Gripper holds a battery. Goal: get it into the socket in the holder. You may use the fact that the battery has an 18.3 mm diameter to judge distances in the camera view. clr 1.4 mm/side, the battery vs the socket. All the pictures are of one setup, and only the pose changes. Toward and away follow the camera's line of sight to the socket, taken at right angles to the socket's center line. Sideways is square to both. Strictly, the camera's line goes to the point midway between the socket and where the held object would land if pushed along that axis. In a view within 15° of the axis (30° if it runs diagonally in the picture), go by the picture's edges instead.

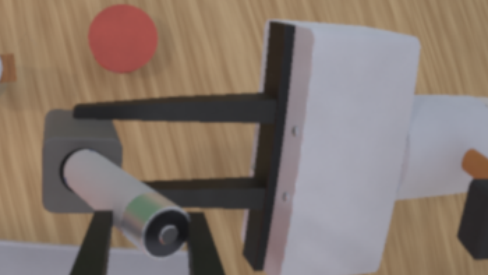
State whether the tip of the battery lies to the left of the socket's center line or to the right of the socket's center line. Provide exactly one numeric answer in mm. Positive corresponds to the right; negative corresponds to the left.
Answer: 0.0

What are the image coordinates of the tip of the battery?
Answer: (84, 170)

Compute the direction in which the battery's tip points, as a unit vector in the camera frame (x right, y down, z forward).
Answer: [-0.47, -0.17, 0.87]

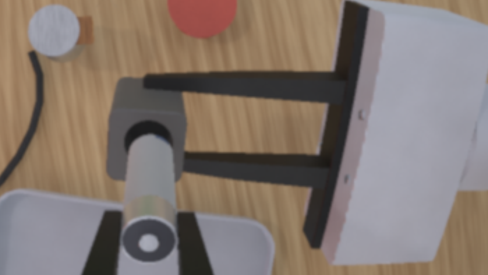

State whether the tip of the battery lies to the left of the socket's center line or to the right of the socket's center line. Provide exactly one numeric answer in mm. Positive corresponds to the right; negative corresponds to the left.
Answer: 1.1

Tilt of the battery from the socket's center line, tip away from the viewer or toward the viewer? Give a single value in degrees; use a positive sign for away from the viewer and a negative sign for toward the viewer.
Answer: 0

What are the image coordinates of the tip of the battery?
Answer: (150, 154)

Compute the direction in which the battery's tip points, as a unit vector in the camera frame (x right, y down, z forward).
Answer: [0.04, -0.30, 0.95]

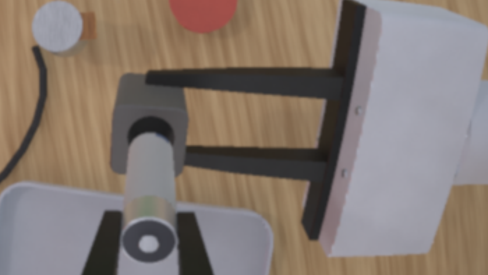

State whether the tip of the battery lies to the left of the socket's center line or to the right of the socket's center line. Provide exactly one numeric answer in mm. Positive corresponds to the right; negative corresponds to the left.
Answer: 0.0

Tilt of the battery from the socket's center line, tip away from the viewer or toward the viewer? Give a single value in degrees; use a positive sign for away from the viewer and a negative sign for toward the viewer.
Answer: 0

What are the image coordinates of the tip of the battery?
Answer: (150, 152)

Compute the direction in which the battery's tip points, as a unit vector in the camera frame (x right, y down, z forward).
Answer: [0.04, -0.31, 0.95]

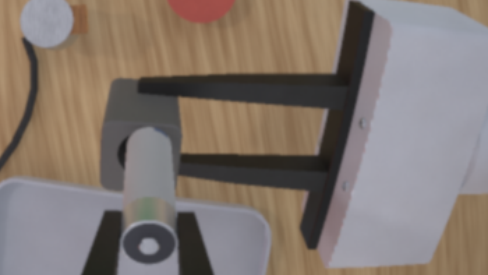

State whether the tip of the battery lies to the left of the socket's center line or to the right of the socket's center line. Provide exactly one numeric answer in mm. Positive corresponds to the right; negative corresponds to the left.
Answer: 2.7

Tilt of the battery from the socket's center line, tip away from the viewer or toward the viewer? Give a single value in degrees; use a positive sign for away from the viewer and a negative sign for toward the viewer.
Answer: 1

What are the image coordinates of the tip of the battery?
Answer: (149, 146)

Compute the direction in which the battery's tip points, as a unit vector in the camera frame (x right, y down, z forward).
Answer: [0.03, -0.37, 0.93]

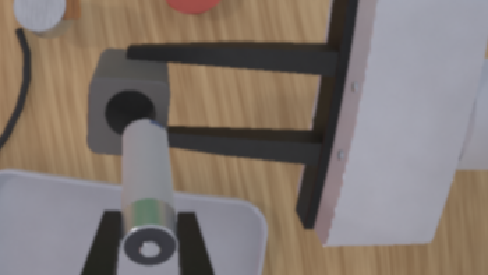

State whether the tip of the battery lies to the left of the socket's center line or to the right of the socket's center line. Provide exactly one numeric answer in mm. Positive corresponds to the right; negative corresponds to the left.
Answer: 6.8

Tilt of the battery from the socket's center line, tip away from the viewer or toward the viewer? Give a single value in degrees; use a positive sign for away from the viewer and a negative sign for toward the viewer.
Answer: -8

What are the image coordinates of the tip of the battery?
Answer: (144, 138)

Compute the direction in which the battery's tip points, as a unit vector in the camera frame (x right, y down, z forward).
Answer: [0.00, -0.44, 0.90]

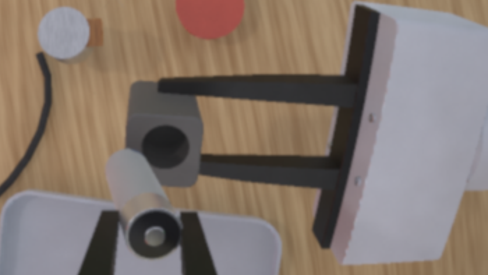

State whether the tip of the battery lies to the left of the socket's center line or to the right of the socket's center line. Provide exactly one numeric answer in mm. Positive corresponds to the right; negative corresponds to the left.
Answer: -16.5

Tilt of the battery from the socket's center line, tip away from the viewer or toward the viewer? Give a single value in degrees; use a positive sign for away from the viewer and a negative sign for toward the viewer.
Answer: 8

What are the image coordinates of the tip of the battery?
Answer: (126, 169)

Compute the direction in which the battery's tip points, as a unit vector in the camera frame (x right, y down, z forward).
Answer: [-0.14, -0.17, 0.98]

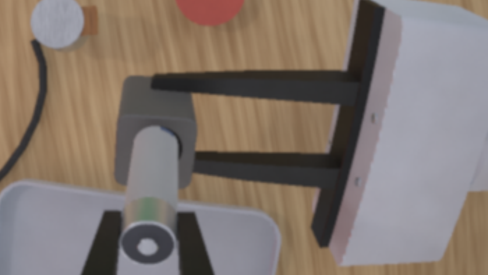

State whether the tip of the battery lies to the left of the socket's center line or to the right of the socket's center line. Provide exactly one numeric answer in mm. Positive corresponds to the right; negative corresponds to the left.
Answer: -0.8

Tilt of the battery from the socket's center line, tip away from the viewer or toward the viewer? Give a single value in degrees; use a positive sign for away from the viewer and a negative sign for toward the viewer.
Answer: -1

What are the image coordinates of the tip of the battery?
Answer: (155, 145)

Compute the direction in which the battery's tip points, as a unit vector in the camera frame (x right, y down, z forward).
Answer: [0.08, -0.38, 0.92]

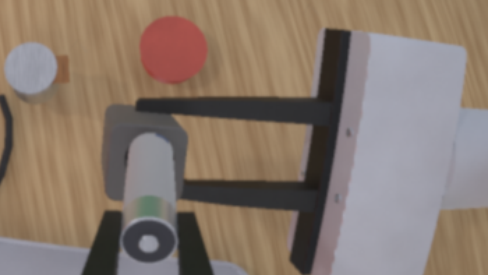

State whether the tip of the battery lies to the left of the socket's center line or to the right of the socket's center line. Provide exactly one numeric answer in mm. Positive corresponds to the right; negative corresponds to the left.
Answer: 1.7

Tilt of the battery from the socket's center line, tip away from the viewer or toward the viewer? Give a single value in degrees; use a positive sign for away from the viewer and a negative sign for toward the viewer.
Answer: -7

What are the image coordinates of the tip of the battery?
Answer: (150, 152)

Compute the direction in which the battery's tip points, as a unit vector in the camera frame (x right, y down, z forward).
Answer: [0.04, -0.31, 0.95]
